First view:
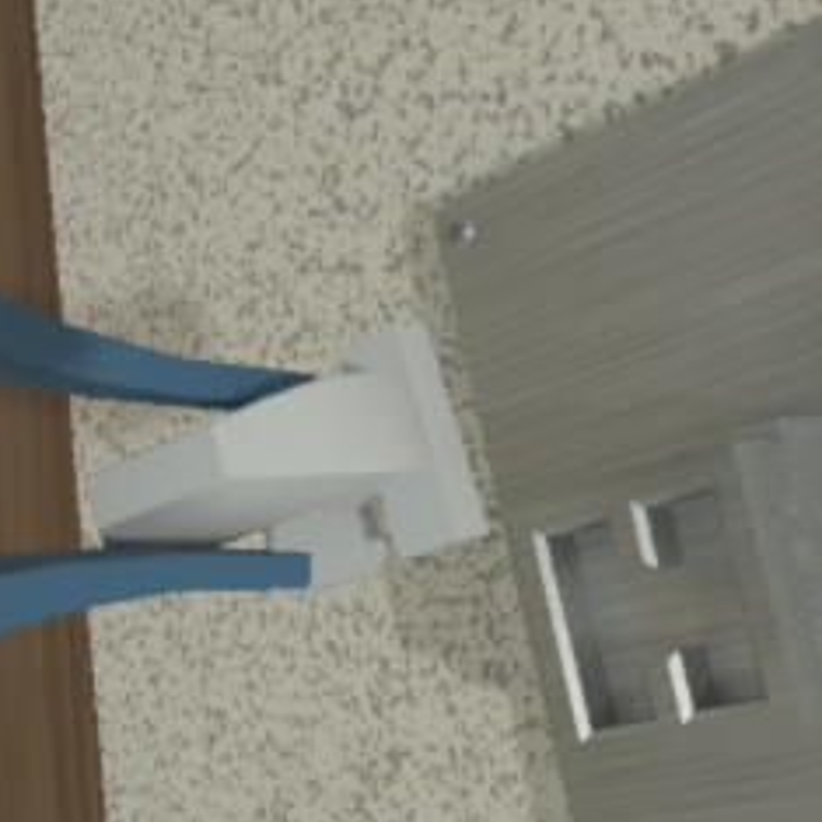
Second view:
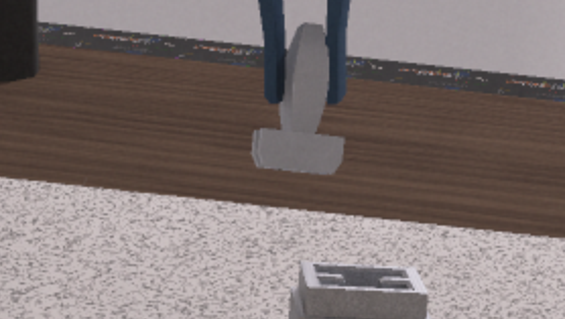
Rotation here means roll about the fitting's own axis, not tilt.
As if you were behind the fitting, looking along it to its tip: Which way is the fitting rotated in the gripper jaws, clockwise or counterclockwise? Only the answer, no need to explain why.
Counterclockwise
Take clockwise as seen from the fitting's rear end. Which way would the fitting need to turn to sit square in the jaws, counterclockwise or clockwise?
Clockwise
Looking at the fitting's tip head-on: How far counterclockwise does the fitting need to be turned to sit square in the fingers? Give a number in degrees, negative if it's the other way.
19
